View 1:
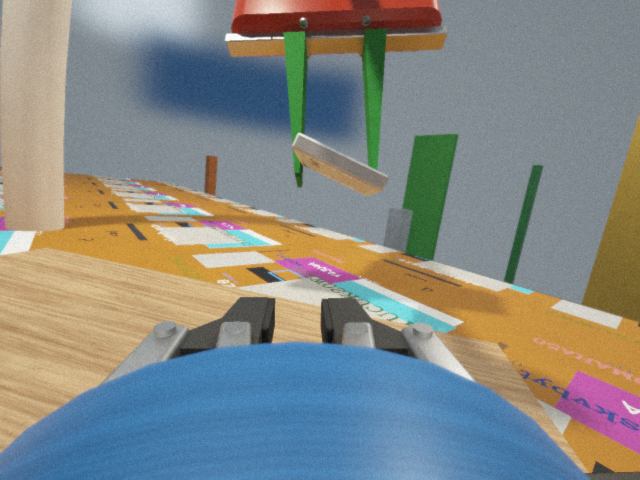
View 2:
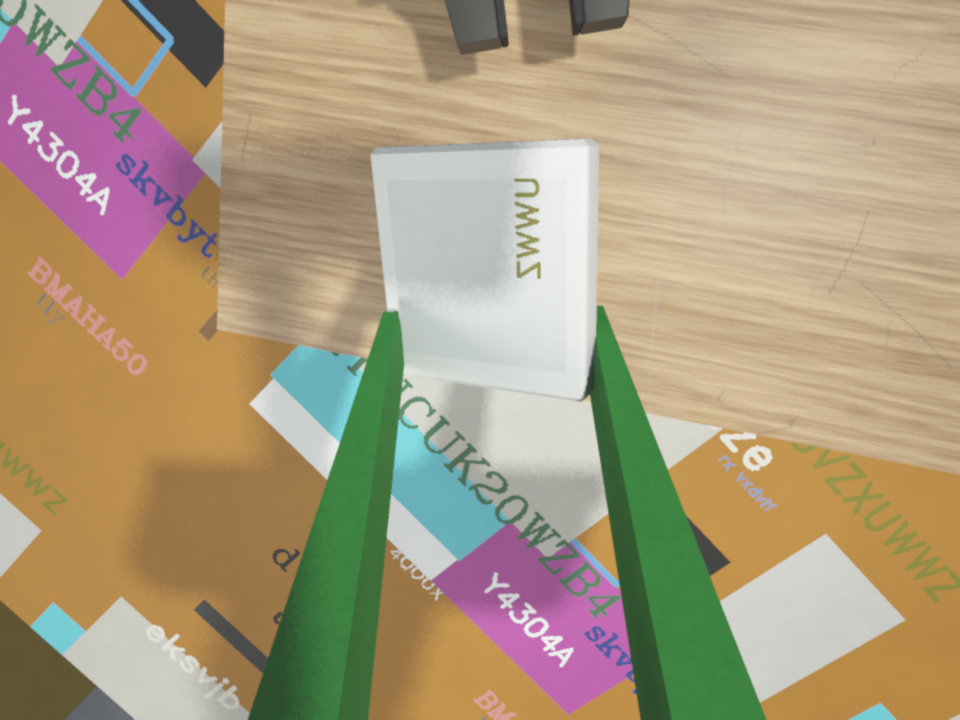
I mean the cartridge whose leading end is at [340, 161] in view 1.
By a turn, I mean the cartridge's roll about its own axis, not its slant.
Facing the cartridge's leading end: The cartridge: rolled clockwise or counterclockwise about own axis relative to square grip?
Clockwise
